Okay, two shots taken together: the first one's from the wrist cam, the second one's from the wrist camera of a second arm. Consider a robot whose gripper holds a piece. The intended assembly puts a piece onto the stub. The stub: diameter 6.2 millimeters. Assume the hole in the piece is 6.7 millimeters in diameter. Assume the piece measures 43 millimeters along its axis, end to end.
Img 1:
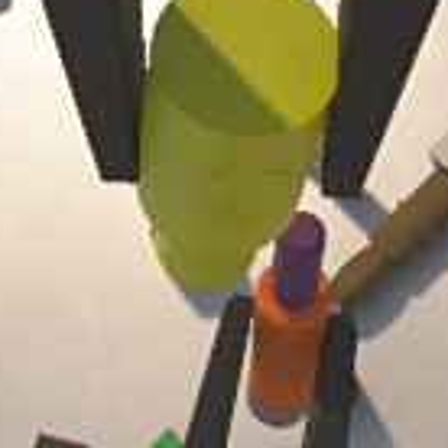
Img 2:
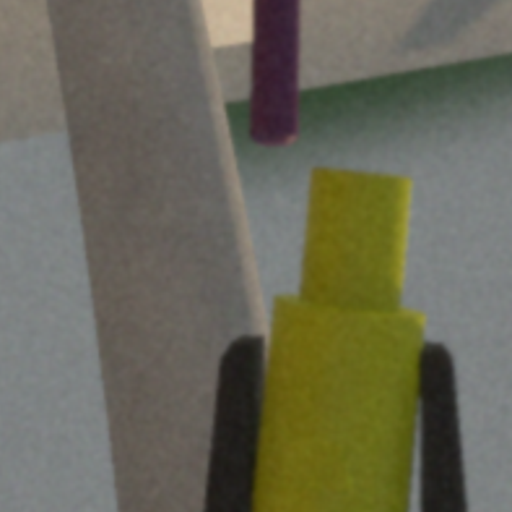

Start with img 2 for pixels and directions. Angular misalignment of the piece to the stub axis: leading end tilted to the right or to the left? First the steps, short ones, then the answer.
Leading end at (361, 171)
30 mm back along its center line: (337, 429)
If it were straight, that would be at (359, 434)
The difference has a component of 21.1 px to the left
At about 8.62 px/mm, that's 21.1 / 8.62 = 2.4 mm
Its back end leans asin(2.4 / 30) = 5° that way, so its leading end points to the right
=> Right
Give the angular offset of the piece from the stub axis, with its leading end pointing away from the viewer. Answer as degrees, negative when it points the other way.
-5
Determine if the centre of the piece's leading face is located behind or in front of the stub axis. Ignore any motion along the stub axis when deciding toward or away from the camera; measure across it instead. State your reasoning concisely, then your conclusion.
Img 2: leading end at (361, 171), stub at (273, 144)
Img 1: leading end at (205, 243), stub at (301, 231)
Let g be the gap along the axis, d the offset away from img 2's camera, and s the offset to the right in img 2
s ≈ 10.9 mm
In img 2 it looks 3.0 mm out along the axis: 0.99 g + 0.12 d = 3.0
In img 1 it looks -2.8 mm out along the axis: 0.37 g + 0.93 d + 0.01 s = -2.8
Solving: g = 3.6 mm, d = -4.6 mm
=> In front
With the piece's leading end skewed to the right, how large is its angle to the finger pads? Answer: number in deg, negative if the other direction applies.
5
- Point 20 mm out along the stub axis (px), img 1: (310, 165)
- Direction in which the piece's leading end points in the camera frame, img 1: [-0.06, 0.44, 0.89]
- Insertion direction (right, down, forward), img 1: [0.04, 0.38, 0.92]
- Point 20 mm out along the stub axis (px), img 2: (269, 309)
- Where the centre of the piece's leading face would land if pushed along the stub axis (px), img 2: (361, 141)
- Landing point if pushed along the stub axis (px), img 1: (205, 253)
